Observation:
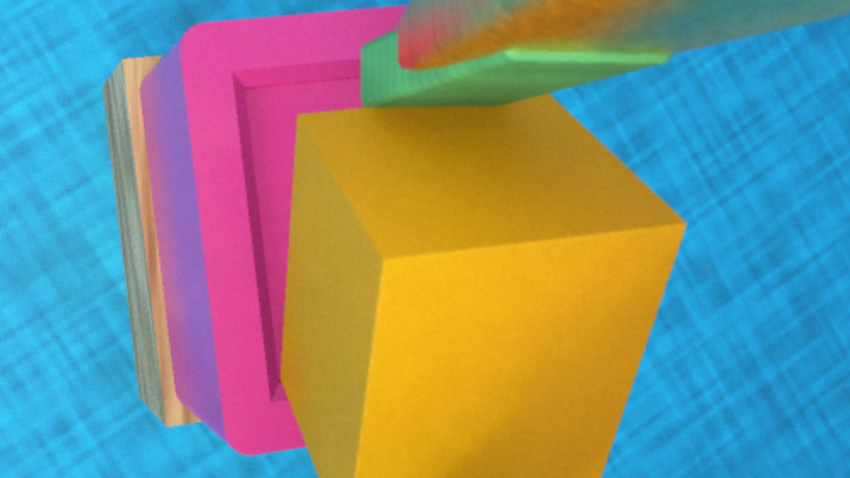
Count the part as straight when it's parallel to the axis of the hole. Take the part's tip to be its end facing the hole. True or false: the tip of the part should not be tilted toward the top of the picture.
True
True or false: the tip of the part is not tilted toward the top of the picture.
False
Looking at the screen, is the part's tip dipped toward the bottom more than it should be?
No
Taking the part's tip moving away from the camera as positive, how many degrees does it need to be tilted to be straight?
2°
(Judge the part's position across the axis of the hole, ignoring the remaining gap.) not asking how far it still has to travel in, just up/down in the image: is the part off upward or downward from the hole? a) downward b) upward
a
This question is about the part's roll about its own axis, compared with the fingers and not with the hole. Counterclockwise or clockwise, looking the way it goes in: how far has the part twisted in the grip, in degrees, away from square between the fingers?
counterclockwise, 7 degrees
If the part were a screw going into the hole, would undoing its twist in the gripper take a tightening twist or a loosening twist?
It would take a tightening twist of 7 degrees.
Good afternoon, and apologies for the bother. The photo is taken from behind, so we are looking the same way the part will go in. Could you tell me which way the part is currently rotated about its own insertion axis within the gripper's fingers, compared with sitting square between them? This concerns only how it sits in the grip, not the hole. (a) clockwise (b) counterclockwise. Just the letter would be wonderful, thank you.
b
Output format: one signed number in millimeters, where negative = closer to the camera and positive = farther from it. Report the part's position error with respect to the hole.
-1
